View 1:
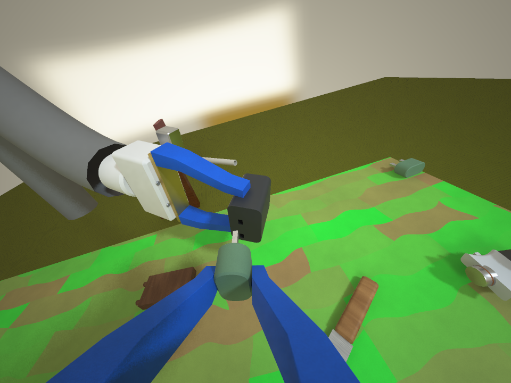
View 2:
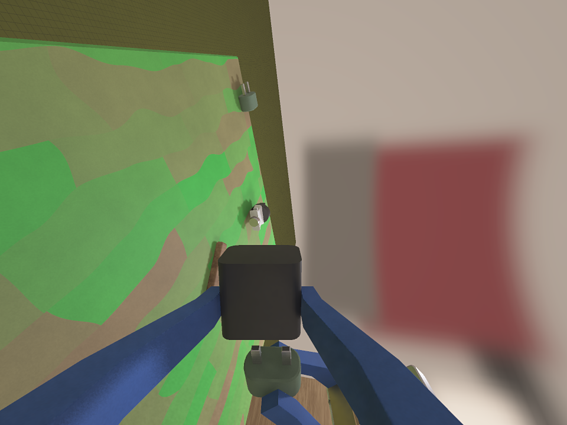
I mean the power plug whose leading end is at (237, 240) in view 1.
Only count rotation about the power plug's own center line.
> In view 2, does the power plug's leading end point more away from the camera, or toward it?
Toward
